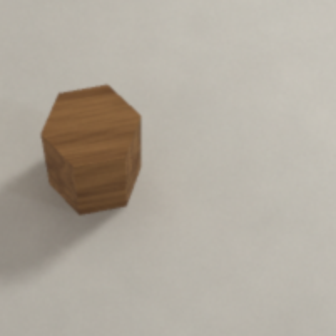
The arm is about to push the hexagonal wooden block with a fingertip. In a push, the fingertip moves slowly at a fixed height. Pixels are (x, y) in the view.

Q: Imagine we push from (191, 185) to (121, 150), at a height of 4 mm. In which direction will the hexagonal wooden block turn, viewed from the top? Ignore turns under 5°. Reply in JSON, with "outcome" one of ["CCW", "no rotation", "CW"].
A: {"outcome": "CCW"}

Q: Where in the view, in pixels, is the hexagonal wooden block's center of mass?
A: (93, 151)
